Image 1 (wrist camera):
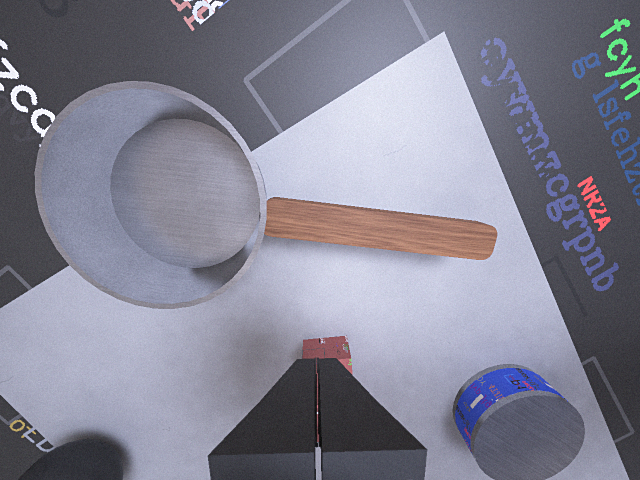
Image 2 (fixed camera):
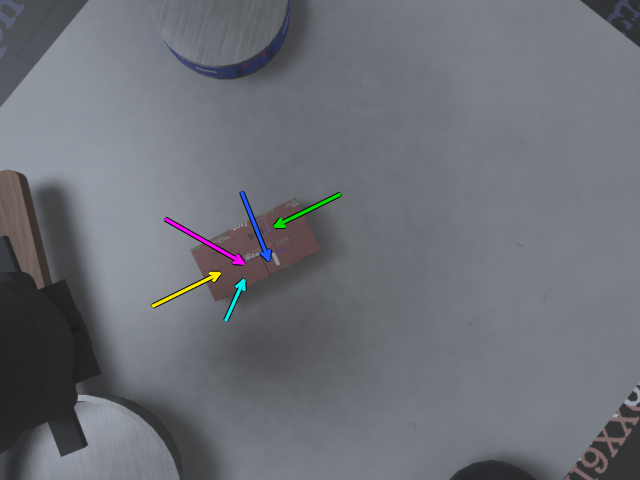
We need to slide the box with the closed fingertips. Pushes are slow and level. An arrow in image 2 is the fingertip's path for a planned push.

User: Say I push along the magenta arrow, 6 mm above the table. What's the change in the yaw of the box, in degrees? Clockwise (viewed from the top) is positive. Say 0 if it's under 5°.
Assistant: -46

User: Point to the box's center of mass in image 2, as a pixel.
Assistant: (257, 250)
